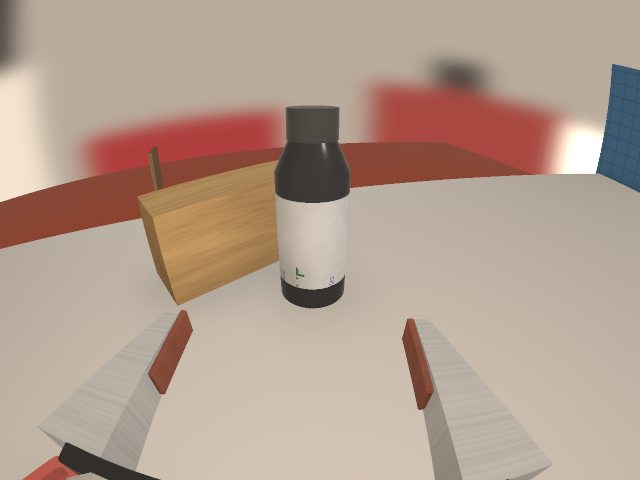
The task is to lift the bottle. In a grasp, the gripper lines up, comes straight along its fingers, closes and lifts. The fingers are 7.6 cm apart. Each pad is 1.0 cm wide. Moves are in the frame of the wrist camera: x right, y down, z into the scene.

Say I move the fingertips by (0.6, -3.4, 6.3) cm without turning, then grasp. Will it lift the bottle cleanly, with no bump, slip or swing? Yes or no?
No

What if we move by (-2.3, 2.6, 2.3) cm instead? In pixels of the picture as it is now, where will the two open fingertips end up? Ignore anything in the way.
(170, 357) and (333, 372)

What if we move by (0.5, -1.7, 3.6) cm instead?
(228, 266) and (394, 270)

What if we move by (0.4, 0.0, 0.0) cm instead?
(201, 320) and (416, 327)

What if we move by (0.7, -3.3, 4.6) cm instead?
(240, 231) and (394, 234)
